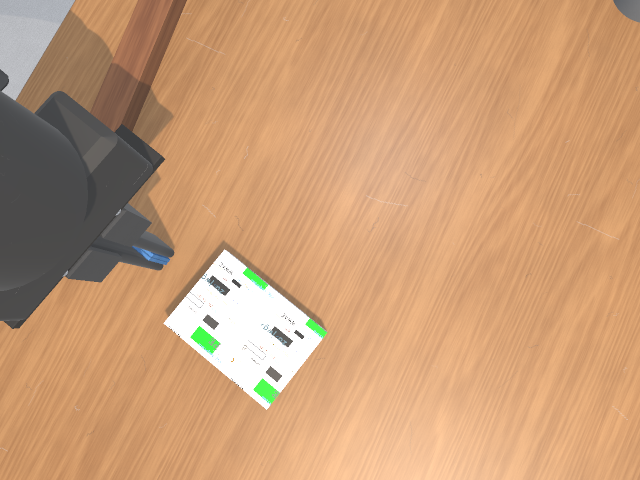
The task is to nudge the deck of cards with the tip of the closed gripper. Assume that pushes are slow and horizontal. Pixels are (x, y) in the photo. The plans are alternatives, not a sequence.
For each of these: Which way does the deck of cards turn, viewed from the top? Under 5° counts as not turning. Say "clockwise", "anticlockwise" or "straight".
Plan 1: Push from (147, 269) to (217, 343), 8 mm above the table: anticlockwise
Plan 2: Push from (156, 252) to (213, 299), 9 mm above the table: straight
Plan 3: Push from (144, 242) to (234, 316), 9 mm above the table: straight
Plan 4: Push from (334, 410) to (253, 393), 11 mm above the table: clockwise
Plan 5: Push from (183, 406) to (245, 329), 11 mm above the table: straight
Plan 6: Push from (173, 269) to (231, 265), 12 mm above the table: clockwise
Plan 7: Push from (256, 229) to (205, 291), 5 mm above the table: anticlockwise
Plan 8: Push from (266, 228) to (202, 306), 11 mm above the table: anticlockwise
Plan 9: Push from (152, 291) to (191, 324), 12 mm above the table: anticlockwise
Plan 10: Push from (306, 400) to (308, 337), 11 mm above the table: anticlockwise
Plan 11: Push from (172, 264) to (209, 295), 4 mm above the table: straight
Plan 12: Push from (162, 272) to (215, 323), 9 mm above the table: anticlockwise
